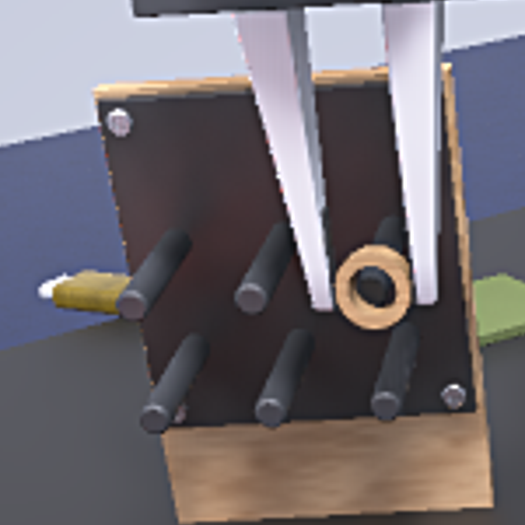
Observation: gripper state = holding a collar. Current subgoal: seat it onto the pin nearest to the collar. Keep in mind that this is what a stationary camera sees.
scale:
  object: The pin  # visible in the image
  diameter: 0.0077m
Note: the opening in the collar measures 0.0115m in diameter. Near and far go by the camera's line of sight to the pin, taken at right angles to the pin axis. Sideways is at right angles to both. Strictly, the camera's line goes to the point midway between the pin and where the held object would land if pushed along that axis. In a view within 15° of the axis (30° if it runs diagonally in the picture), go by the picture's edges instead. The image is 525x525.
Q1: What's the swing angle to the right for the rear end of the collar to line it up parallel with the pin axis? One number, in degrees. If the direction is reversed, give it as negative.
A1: 6
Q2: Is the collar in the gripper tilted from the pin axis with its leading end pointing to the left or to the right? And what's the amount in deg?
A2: right, 6 degrees
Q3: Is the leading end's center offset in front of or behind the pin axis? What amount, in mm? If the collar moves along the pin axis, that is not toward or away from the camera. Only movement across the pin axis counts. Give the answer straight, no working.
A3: in front, 4 mm
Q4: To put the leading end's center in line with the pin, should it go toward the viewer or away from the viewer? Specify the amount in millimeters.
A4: away, 4 mm
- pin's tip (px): (370, 294)
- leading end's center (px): (378, 283)
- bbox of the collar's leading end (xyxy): [341, 245, 415, 320]
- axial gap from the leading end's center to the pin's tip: 1 mm
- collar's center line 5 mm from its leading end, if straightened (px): (376, 290)
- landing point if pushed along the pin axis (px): (379, 281)
